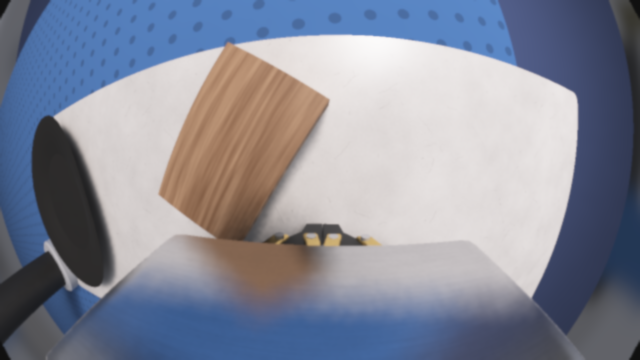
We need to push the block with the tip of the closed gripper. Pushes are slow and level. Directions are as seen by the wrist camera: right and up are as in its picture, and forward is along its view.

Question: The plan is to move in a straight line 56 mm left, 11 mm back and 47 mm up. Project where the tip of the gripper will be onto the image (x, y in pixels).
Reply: (219, 153)

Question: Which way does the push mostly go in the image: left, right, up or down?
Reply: left

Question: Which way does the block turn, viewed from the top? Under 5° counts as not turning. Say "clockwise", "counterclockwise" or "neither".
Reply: clockwise

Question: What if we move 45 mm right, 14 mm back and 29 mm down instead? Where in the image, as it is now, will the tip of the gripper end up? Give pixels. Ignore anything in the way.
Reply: (402, 288)

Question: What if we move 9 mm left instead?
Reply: (306, 236)
